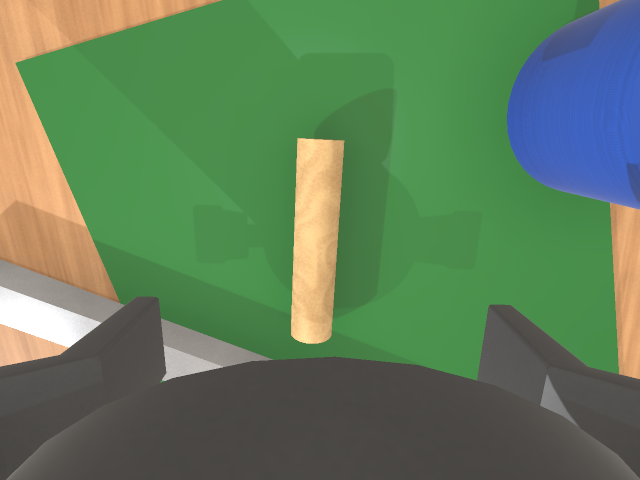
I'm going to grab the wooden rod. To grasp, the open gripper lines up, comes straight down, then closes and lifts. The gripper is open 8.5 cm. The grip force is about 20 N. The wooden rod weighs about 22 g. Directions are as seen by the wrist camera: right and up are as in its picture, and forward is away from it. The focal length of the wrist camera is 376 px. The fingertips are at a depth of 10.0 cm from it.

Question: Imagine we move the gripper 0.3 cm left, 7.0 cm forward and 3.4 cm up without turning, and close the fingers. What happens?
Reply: The fingers miss it, and close on air.

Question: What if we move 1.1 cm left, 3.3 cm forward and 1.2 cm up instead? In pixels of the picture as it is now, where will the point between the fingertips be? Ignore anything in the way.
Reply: (289, 282)

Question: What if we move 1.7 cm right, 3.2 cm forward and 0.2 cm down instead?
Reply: (371, 322)
